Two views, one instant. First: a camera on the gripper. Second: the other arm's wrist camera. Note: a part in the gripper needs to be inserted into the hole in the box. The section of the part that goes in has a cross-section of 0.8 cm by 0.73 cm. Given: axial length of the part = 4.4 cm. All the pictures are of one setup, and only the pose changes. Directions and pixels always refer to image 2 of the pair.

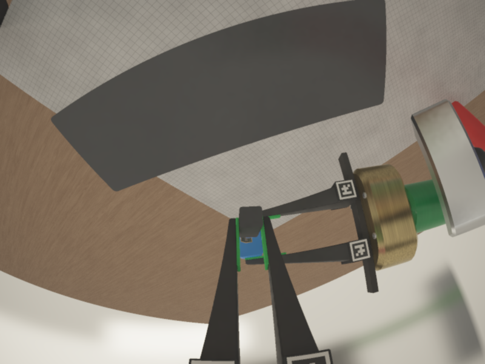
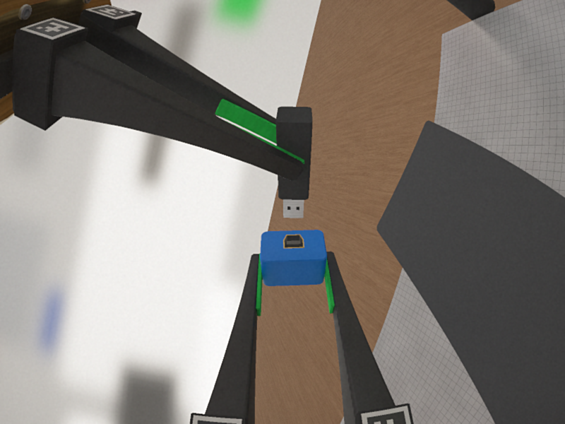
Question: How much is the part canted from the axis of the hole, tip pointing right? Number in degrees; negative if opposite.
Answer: -1
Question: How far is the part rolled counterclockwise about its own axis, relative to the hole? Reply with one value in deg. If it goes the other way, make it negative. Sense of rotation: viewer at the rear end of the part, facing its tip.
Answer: -4
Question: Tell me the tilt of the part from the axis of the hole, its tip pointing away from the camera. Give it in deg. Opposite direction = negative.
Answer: 4

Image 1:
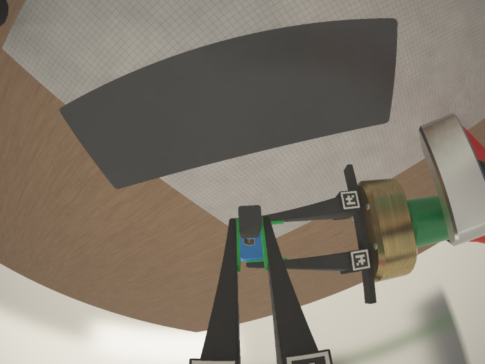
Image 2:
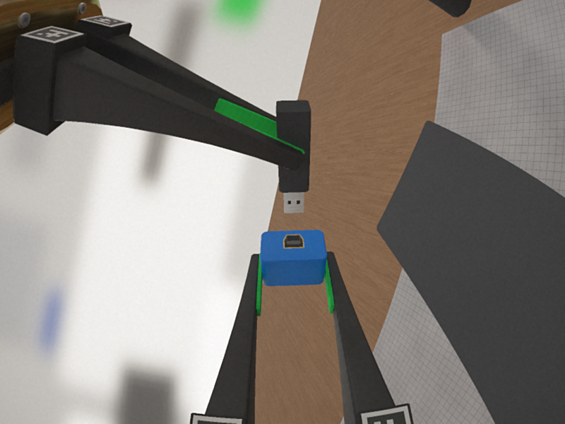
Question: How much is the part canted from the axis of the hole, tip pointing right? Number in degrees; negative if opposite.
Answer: 0
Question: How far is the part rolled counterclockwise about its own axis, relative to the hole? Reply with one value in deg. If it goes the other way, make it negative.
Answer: 0
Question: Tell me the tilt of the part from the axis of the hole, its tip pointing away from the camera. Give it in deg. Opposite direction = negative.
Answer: 0

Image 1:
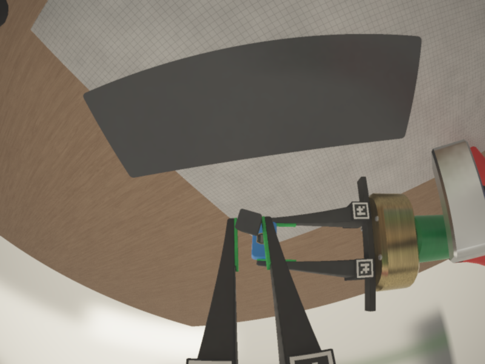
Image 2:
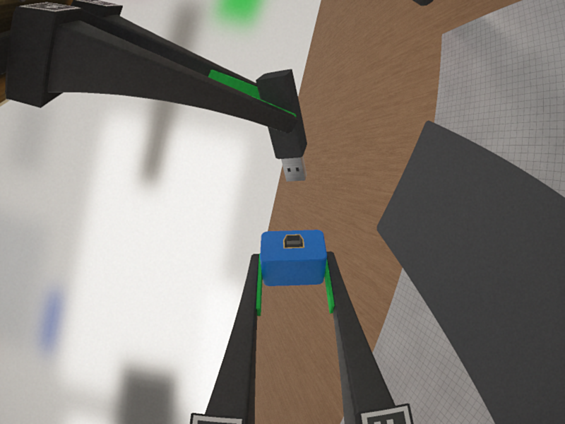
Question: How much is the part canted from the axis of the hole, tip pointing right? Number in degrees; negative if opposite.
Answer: 11
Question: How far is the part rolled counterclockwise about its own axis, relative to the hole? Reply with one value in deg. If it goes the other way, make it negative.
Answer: -14
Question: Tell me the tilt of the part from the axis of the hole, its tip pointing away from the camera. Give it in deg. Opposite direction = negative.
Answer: -2

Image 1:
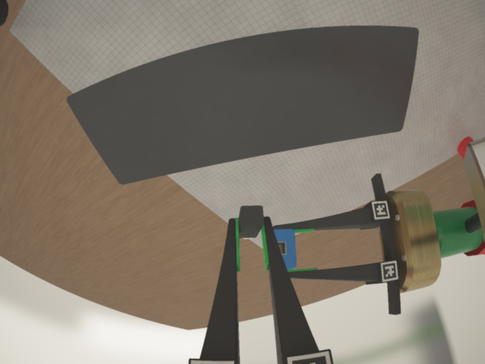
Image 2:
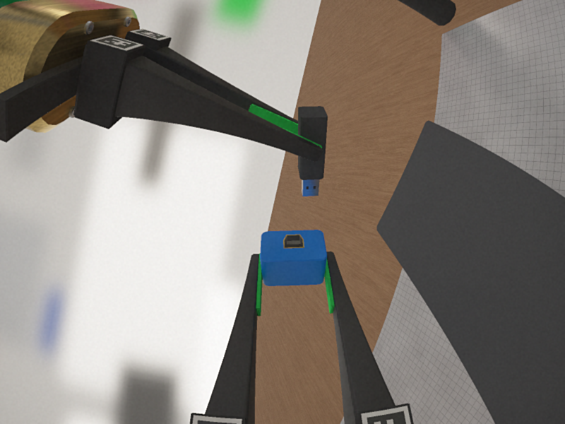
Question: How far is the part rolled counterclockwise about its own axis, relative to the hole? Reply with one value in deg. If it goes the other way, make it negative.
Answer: 2
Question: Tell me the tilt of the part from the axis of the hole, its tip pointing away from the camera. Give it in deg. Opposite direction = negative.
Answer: 3
